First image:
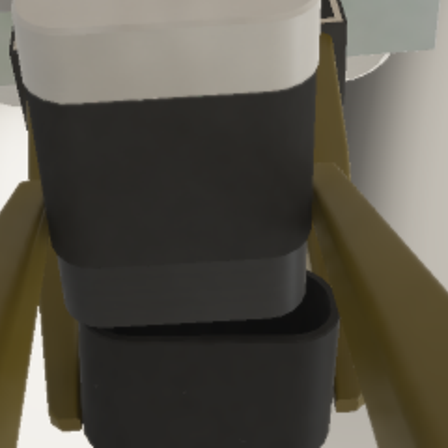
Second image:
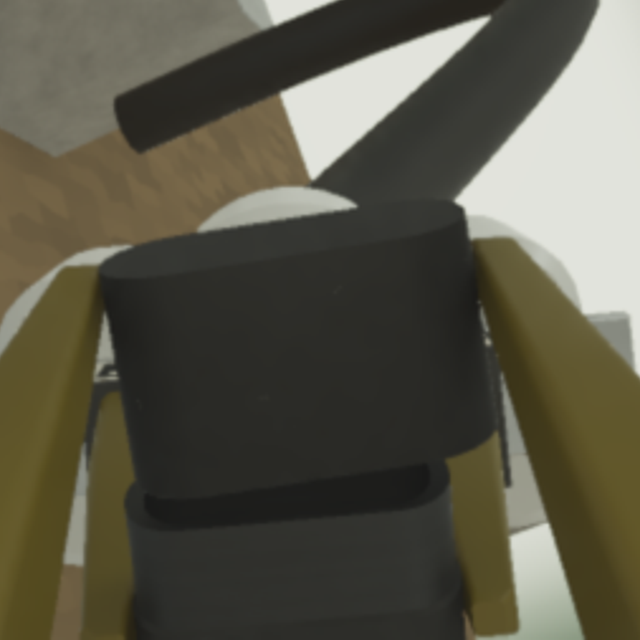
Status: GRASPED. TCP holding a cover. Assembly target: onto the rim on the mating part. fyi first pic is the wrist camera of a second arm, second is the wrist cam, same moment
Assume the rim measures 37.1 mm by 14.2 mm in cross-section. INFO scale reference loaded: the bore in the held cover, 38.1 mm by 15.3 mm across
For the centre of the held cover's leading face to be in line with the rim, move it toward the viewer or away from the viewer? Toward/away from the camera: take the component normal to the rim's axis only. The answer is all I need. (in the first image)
toward

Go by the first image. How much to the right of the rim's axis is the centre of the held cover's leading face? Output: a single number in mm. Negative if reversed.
4

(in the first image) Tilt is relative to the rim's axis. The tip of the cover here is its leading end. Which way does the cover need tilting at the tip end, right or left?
Left

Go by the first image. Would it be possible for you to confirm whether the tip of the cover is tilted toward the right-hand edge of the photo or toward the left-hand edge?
It is tilted toward the right-hand edge.

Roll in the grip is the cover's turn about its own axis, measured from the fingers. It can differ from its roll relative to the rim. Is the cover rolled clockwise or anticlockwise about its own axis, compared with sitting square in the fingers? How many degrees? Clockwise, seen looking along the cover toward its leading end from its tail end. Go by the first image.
0°

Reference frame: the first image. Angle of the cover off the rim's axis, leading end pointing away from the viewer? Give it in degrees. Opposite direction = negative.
9
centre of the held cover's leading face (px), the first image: [208, 300]
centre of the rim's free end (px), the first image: [183, 285]
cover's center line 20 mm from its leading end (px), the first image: [205, 397]
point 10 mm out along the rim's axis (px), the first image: [186, 328]
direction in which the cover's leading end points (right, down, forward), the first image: [0.00, -0.92, -0.39]
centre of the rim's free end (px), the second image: [286, 484]
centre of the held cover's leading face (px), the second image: [315, 447]
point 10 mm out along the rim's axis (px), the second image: [278, 404]
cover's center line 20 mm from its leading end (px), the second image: [287, 274]
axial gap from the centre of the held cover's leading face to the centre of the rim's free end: 5 mm
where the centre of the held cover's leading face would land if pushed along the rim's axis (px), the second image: [319, 485]
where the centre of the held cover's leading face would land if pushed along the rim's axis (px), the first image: [207, 279]
